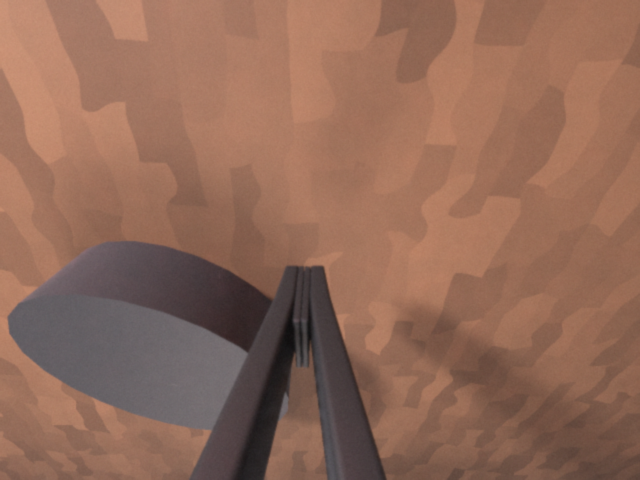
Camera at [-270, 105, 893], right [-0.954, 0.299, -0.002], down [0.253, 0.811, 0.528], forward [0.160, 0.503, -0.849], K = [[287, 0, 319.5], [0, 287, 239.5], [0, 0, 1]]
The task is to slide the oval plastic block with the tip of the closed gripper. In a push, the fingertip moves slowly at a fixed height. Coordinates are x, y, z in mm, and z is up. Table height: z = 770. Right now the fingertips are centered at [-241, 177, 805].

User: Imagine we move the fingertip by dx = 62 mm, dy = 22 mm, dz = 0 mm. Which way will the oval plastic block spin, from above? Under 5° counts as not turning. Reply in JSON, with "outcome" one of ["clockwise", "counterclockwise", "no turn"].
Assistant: {"outcome": "no turn"}

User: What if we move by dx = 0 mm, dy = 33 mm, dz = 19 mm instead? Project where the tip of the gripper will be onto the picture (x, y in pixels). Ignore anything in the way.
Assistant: [330, 380]

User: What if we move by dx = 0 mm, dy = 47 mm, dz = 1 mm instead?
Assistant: [337, 361]

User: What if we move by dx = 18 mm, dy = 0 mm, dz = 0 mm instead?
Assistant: [264, 298]
